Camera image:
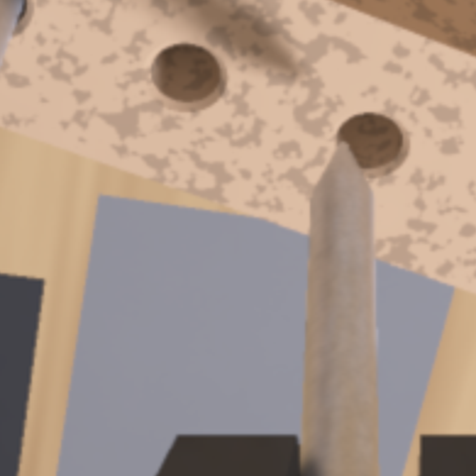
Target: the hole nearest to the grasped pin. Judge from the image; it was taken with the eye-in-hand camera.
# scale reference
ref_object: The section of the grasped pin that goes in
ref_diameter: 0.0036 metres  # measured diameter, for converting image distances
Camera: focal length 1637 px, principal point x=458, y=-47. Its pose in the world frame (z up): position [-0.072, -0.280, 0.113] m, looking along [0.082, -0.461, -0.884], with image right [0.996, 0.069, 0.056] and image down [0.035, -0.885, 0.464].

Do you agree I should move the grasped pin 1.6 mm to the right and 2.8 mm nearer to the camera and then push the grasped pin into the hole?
No. That move goes the wrong way. Move the grasped pin 1.6 mm to the right and 2.8 mm further from the camera. Then slide it straight in.
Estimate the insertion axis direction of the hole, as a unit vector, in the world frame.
[0.00, 0.00, -1.00]
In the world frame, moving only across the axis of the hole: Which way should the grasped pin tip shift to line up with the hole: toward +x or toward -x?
+x
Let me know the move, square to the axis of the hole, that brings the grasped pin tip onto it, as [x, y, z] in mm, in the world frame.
[1.7, -2.7, 0.0]
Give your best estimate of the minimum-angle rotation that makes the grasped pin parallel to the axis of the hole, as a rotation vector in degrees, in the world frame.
[0, 0, 0]
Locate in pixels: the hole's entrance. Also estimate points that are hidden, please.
x=369, y=144
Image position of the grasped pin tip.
x=343, y=145
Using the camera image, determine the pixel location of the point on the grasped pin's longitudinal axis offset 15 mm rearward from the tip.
x=341, y=312
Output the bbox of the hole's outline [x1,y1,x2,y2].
[335, 116, 403, 172]
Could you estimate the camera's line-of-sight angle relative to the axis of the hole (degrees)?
34
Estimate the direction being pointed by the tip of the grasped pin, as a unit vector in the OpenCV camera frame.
[-0.06, -0.46, 0.88]
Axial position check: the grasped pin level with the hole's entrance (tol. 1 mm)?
No
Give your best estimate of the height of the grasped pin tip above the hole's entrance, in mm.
4.2
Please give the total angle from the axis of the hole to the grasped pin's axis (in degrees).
0
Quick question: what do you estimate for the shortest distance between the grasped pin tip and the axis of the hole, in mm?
3.2
